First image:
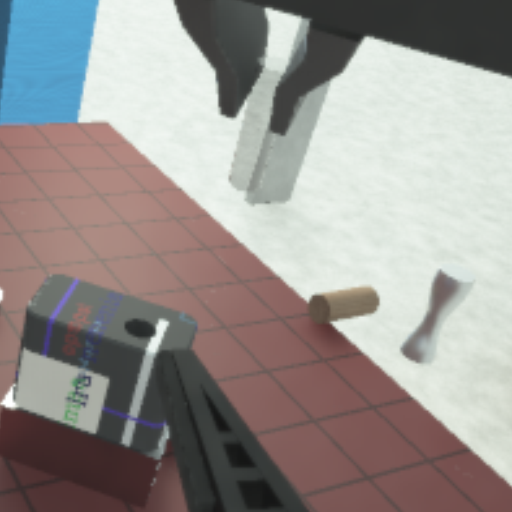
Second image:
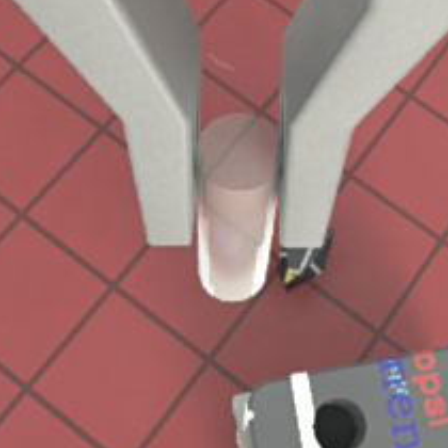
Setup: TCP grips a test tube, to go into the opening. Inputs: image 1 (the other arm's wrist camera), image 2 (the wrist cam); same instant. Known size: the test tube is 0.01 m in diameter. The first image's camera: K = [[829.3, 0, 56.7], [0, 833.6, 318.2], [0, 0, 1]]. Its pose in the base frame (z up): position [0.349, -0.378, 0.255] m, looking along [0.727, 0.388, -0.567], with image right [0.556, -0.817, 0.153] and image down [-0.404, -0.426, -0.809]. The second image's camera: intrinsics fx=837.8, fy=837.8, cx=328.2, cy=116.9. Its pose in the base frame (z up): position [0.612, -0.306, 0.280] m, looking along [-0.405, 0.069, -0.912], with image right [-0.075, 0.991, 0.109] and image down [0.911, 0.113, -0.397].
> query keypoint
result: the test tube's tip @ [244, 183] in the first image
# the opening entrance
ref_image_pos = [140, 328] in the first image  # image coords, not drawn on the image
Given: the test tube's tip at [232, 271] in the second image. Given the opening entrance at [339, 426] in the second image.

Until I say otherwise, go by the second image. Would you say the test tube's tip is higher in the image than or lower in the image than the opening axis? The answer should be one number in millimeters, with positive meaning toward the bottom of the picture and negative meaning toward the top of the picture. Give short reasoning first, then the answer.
Tip at [232, 271], opening at [339, 426]
Gap along the axis ≈ 77.6 mm
Pushed straight in, it lands at [231, 346]
Its miss has a component of 78.4 px toward the top of the picture
Scale that way ≈ 4.47 px/mm
Offset = 78.4 / 4.47 = 17.5 mm
Answer: -17.5
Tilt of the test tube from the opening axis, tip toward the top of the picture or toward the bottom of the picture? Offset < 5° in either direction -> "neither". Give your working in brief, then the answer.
Tip at [232, 271]
30 mm back along its center line: [237, 185]
If it were straight, that would be at [233, 214]
The difference has a component of 29.8 px toward the top of the picture
At about 7.94 px/mm, that's 29.8 / 7.94 = 3.8 mm
Its back end leans asin(3.8 / 30) = 7° that way, so its tip points toward the bottom of the picture
Answer: Down
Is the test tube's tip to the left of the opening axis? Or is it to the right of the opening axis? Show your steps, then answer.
Tip at [232, 271], opening at [339, 426]
Gap along the axis ≈ 77.6 mm
Pushed straight in, it lands at [231, 346]
Its miss has a component of 109.6 px to the left
Scale that way ≈ 4.27 px/mm
Offset = 109.6 / 4.27 = 25.7 mm
Answer: Left
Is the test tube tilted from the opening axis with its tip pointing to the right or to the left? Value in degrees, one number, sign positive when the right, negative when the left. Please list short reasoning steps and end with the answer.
Tip at [232, 271]
30 mm back along its center line: [237, 185]
If it were straight, that would be at [233, 214]
The difference has a component of 2.3 px to the right
At about 8.34 px/mm, that's 2.3 / 8.34 = 0.3 mm
Its back end leans asin(0.3 / 30) = 1° that way, so its tip points to the left
Answer: -1
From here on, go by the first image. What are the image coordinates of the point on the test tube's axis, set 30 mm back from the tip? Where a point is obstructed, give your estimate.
[268, 92]
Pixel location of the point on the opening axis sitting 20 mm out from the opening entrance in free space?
[151, 285]
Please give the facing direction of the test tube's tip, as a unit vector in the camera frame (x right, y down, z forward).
[-0.08, 0.75, 0.65]
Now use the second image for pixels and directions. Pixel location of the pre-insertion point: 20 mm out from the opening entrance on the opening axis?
[350, 420]
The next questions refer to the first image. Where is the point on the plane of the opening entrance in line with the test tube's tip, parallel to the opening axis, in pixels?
[183, 379]
